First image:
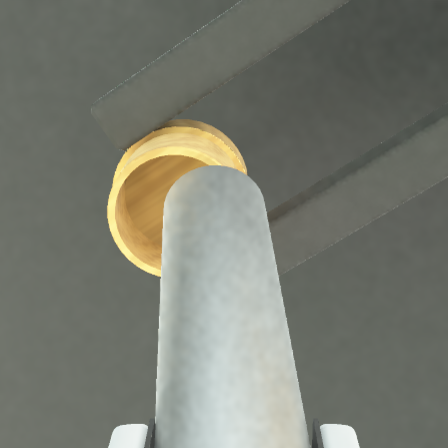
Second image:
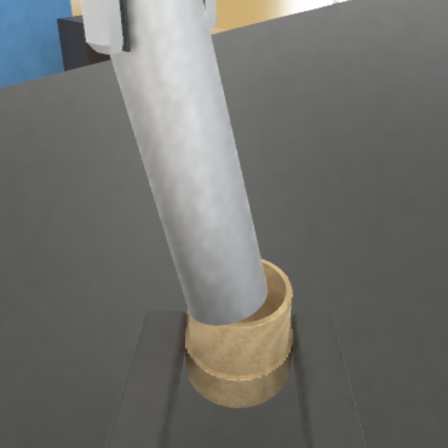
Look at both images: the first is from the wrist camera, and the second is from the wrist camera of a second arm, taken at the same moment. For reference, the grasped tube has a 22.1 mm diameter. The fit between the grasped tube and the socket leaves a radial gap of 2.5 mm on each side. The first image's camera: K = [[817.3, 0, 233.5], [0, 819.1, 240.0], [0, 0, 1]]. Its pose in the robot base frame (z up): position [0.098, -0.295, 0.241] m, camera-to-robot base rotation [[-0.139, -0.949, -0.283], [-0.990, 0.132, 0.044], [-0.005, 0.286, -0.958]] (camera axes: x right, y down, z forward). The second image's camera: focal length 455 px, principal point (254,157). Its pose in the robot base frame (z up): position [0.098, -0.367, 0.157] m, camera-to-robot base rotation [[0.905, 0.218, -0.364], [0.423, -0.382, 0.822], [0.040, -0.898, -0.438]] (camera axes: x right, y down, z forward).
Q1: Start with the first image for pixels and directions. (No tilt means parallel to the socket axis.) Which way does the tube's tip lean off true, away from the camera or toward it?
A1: Toward
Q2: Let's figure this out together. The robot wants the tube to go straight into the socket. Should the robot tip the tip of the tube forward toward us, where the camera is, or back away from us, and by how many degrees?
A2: Back away from us, 13 degrees.
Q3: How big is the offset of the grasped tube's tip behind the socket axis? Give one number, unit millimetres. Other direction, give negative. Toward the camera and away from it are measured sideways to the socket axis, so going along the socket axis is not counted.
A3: -3.5
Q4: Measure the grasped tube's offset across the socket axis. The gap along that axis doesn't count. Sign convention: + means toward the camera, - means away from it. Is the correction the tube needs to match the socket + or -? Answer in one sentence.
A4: The correction is -.
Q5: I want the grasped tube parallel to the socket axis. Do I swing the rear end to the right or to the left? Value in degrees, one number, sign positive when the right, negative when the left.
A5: -6
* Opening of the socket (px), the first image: (175,214)
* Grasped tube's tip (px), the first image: (214,211)
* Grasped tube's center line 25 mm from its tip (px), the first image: (219,274)
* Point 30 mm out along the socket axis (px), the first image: (164,256)
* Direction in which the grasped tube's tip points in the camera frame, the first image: [-0.06, -0.51, 0.86]
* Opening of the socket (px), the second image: (240,287)
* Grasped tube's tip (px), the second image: (227,296)
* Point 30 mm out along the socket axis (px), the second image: (242,199)
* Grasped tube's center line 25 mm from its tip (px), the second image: (206,216)
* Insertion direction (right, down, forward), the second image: [-0.03, 0.90, 0.44]
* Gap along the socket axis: 4.5 mm
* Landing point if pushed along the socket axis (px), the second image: (227,308)
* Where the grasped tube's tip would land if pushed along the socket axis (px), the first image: (214,206)
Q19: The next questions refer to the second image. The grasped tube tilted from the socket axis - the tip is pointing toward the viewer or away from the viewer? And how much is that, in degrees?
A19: Toward, 5 deg
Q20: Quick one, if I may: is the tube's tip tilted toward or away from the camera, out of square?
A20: Toward
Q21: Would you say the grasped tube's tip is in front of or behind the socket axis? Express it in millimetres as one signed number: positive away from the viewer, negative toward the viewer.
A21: -8.3
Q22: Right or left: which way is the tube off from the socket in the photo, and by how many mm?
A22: Left, 3.4 mm
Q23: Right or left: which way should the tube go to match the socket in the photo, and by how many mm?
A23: Right, 3.4 mm
